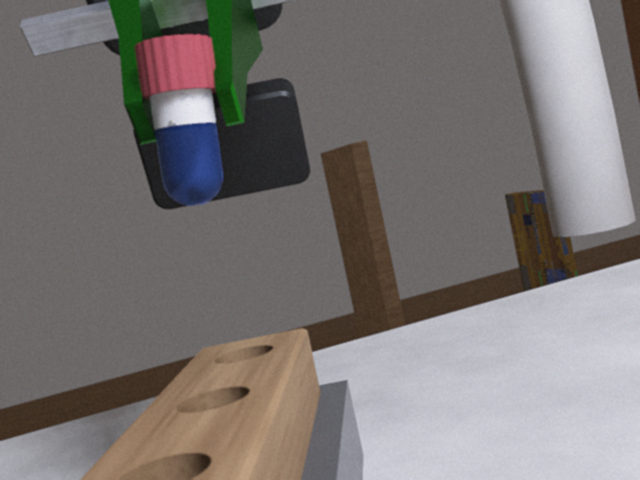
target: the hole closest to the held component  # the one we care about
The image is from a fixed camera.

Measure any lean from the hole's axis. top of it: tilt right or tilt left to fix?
left
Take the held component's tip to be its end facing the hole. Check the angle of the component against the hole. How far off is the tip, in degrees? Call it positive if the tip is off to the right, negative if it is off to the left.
-4.5°
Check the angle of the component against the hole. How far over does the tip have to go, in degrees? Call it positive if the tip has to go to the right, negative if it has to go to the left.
+4.5°
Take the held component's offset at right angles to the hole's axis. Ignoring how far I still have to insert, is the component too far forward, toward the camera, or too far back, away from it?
It's too far forward.
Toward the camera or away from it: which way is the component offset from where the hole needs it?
Toward
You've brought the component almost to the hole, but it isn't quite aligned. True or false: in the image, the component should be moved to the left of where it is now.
False
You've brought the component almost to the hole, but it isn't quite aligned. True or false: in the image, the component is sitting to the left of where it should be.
True
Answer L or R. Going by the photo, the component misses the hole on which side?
L
